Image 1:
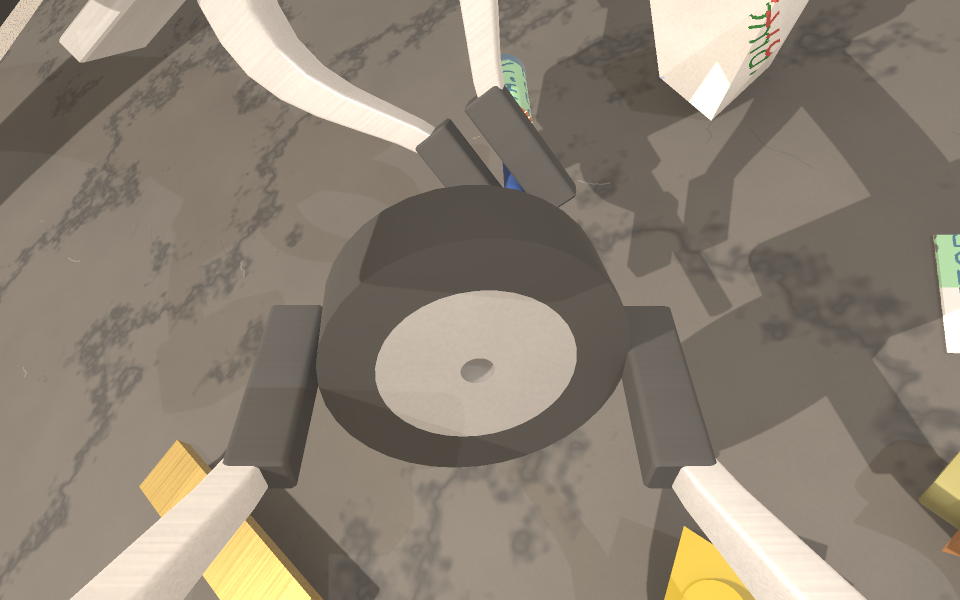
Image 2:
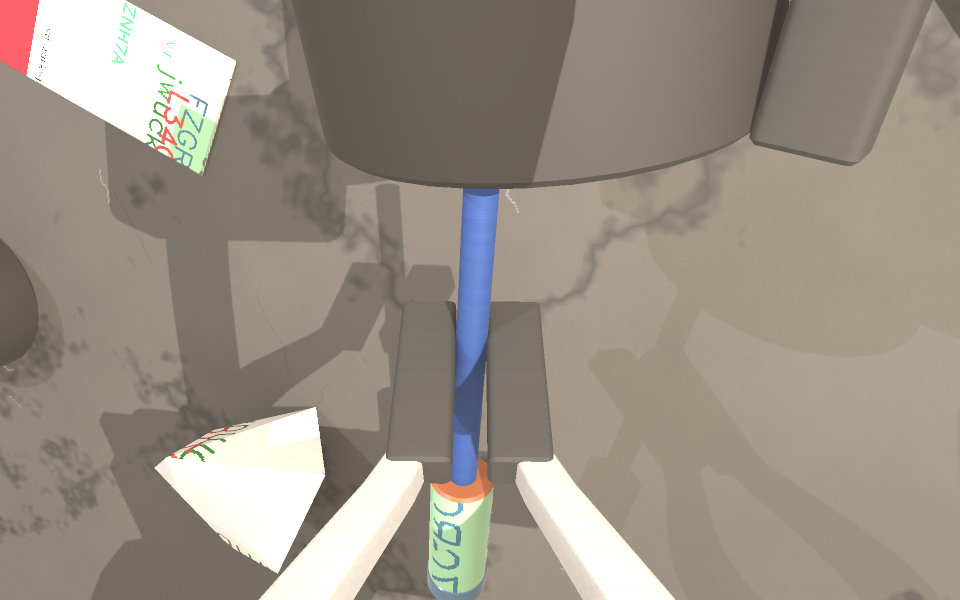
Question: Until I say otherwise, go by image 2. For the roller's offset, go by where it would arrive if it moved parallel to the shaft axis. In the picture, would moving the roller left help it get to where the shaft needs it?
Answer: Yes
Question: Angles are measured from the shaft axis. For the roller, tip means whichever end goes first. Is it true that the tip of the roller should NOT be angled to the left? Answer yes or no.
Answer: no
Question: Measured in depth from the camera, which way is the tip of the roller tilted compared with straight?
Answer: Away from the camera
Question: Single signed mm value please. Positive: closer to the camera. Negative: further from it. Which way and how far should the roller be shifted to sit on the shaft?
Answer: -10.4
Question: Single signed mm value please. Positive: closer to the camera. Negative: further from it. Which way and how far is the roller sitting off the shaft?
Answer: 10.4
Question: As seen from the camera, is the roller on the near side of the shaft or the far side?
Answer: near
